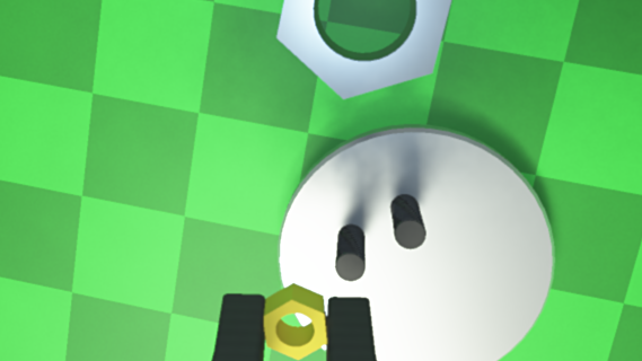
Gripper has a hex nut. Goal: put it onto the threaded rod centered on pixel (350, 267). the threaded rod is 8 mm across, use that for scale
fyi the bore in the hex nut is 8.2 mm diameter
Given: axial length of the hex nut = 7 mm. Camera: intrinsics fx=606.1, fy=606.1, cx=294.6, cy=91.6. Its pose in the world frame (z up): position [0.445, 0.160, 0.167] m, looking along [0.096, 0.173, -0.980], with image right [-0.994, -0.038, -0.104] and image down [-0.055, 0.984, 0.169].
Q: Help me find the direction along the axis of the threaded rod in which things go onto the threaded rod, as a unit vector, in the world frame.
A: [0.00, 0.00, -1.00]
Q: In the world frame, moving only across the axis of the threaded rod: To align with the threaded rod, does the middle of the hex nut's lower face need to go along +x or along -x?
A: -x
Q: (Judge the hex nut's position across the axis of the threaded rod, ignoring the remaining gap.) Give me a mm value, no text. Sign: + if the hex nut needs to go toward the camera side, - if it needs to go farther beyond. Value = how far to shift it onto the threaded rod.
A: 3
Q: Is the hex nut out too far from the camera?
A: Yes
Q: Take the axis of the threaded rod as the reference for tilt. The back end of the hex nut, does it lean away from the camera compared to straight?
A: Yes
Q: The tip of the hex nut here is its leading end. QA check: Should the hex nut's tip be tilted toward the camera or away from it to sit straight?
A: The tip should be tilted 6° away from the camera.
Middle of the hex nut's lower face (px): (296, 310)
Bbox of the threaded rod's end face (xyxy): [334, 253, 365, 282]
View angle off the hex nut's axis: 36 degrees
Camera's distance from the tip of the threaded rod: 15.7 cm
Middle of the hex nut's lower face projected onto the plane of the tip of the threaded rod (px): (303, 273)
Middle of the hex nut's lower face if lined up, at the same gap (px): (348, 304)
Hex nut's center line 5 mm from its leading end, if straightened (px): (294, 322)
